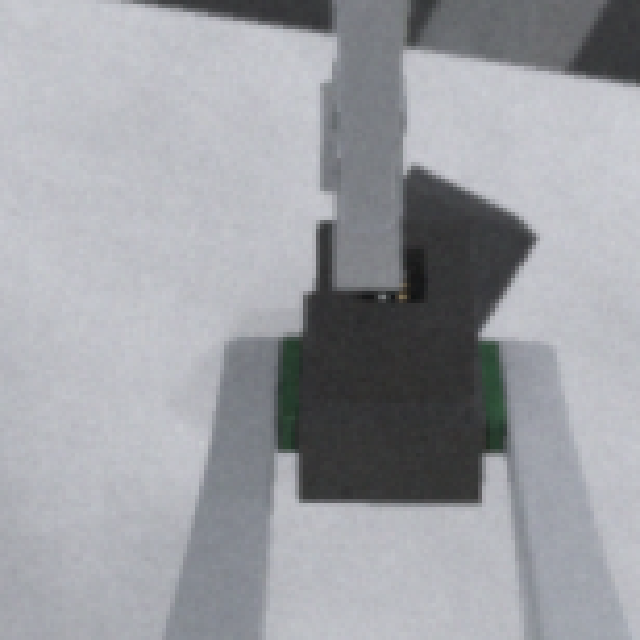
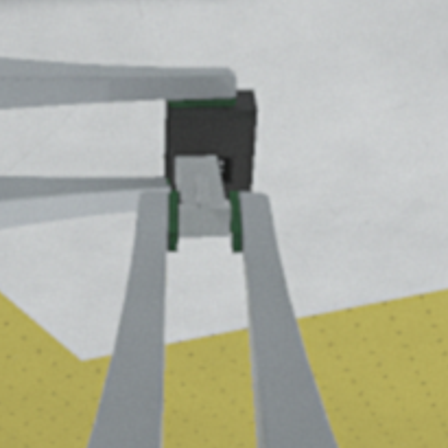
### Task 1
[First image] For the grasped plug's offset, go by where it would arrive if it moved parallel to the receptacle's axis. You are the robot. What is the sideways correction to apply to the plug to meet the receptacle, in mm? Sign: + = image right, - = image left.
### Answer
+2.8 mm

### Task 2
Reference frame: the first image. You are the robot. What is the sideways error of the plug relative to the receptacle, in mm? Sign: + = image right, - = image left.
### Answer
-2.8 mm

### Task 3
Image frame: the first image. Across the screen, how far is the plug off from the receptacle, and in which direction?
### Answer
2.8 mm to the left

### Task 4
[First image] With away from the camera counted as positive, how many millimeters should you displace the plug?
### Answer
4.2 mm

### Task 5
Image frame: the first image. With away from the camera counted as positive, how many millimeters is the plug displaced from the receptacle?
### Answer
-4.2 mm

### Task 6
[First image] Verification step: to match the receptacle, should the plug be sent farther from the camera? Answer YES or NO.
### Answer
YES
